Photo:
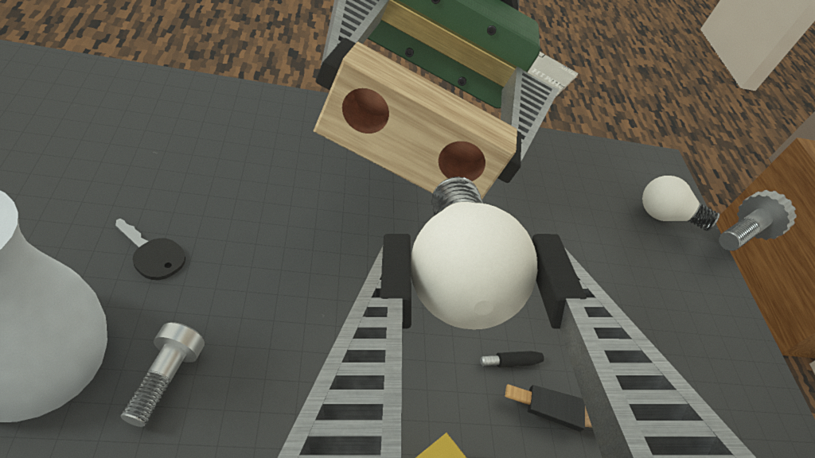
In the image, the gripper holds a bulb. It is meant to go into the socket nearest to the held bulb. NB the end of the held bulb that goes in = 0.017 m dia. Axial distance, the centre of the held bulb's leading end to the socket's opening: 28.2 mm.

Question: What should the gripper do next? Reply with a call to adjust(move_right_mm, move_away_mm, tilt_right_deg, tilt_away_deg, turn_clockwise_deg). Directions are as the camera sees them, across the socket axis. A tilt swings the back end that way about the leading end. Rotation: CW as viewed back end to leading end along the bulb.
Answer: adjust(-0.4, 1.9, -14, 4, 0)
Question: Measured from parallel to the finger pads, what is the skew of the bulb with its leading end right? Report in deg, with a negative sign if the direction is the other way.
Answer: -3
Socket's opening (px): (461, 162)
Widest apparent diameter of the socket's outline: 47 px
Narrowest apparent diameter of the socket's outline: 42 px
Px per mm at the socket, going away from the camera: 2.3
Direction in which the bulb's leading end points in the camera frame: [-0.06, -0.56, 0.83]
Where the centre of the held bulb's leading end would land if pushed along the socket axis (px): (463, 158)
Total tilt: 14°
